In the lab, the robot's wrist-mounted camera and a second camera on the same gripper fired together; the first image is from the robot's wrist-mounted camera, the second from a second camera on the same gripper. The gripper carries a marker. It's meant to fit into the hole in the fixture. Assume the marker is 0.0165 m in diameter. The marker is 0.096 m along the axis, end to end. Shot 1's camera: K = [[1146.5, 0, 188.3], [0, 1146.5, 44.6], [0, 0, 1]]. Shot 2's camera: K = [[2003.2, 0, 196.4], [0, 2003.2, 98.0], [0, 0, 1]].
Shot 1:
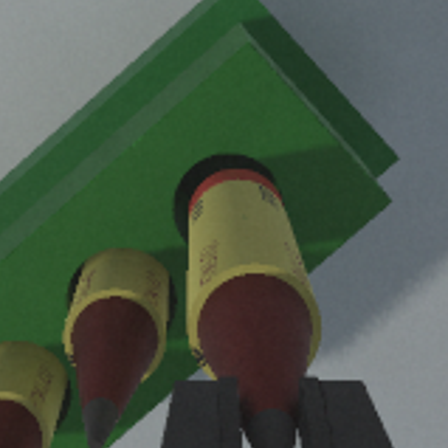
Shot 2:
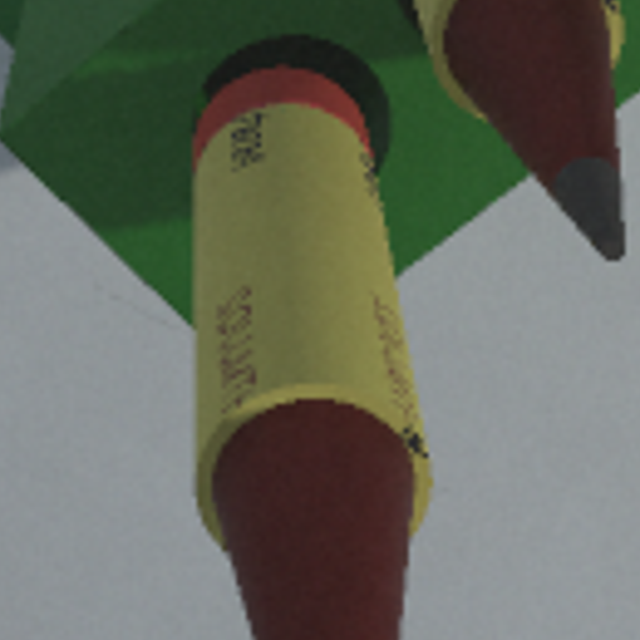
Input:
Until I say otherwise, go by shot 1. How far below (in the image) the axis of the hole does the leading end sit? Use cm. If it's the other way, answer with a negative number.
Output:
0.0

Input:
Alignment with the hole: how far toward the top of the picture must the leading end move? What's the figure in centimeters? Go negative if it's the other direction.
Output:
0.0

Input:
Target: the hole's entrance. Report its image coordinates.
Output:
[228, 207]

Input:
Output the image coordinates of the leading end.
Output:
[236, 214]

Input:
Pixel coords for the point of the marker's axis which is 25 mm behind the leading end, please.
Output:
[242, 255]

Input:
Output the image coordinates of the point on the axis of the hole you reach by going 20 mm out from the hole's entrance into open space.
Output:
[232, 238]

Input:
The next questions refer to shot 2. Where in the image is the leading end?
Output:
[280, 143]

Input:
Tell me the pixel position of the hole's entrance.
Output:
[291, 128]

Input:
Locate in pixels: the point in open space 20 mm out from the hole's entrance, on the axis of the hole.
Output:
[301, 221]

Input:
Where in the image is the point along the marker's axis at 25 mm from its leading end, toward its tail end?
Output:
[292, 266]

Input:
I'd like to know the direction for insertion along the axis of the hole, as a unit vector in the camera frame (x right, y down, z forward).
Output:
[0.00, -0.40, 0.92]

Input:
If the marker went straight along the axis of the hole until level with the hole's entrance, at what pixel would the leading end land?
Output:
[279, 126]

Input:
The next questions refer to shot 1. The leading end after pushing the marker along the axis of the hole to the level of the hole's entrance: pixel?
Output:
[235, 209]
